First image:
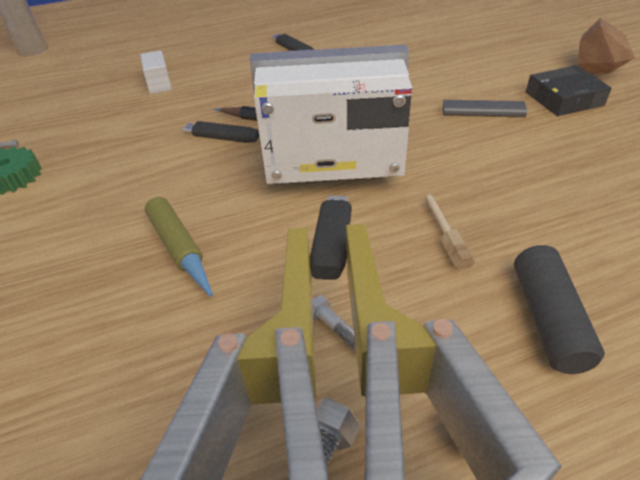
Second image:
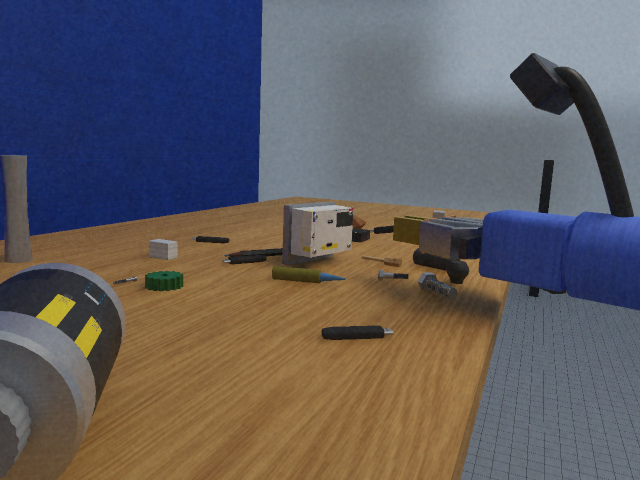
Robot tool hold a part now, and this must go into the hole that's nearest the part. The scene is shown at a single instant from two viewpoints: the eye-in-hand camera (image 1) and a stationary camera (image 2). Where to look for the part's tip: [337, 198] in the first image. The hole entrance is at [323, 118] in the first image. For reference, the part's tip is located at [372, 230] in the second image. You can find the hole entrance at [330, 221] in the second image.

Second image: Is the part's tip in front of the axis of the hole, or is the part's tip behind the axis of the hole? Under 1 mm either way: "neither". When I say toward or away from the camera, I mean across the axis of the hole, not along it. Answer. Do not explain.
behind
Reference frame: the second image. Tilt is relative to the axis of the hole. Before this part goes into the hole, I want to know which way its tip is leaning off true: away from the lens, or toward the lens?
Away from the lens
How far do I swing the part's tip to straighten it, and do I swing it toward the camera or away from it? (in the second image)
10.2°, toward the camera
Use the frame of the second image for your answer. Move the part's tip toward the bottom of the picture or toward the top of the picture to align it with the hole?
up
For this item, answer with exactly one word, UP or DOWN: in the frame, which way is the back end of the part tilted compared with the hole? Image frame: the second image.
UP
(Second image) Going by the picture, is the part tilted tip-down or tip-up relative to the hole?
tip-down
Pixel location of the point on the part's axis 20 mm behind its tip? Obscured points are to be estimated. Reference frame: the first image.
[333, 225]
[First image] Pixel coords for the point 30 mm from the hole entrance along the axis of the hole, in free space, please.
[327, 156]
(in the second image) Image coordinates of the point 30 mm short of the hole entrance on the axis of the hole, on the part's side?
[352, 225]
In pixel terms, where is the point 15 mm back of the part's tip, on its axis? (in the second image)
[383, 229]
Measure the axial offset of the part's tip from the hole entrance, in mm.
54.1
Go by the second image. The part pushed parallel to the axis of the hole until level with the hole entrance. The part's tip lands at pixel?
[331, 224]
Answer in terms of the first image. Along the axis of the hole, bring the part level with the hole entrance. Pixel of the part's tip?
[329, 123]
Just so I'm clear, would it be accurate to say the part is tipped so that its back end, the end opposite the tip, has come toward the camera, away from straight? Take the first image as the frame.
Yes
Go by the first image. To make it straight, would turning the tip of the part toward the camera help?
Yes
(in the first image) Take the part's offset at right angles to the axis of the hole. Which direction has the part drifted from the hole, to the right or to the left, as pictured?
It has drifted to the right.
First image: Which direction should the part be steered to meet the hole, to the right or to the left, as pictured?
It should be steered to the left.
